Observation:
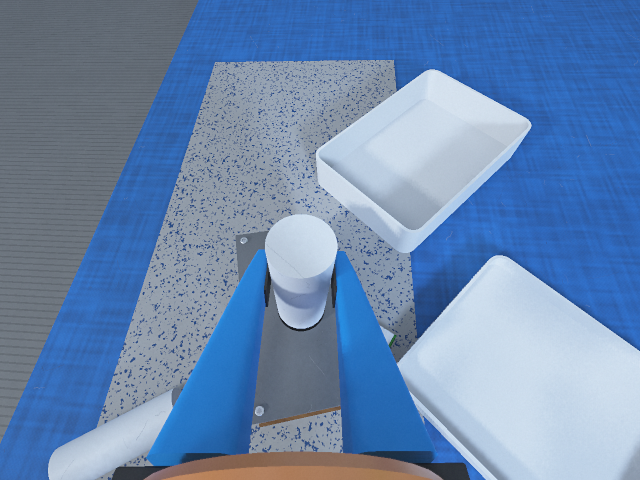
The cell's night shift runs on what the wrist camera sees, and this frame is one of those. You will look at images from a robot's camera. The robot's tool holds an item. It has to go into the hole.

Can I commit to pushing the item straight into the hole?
Yes. It's lined up and straight, so guide it straight in.
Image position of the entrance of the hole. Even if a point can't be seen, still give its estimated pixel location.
(301, 307)
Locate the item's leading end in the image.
(301, 305)
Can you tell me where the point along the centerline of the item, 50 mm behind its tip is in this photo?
(301, 273)
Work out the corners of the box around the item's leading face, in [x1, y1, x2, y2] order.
[280, 285, 322, 326]
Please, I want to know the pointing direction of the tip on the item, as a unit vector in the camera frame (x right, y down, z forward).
[-0.05, 0.48, 0.88]
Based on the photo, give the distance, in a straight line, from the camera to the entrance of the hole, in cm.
20.2 cm
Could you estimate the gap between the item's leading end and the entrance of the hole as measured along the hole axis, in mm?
3.4 mm
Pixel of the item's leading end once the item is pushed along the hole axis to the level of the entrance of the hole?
(301, 307)
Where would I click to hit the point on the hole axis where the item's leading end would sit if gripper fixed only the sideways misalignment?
(301, 305)
